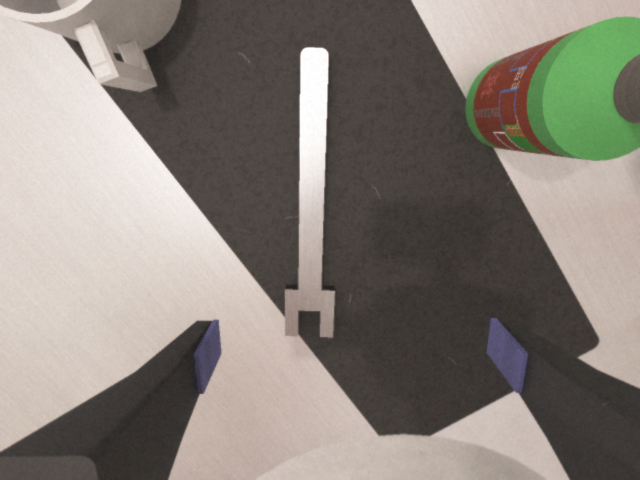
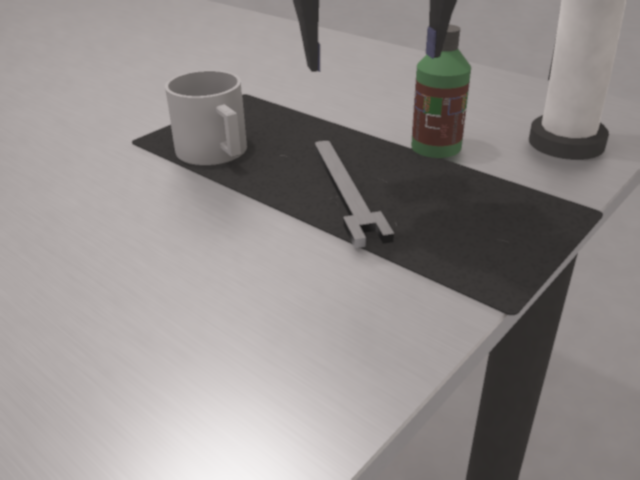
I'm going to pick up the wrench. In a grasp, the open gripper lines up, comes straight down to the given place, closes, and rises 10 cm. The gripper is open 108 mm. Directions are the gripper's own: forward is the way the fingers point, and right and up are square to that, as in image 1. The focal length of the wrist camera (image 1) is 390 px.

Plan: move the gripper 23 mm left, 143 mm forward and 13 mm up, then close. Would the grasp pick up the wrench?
Yes
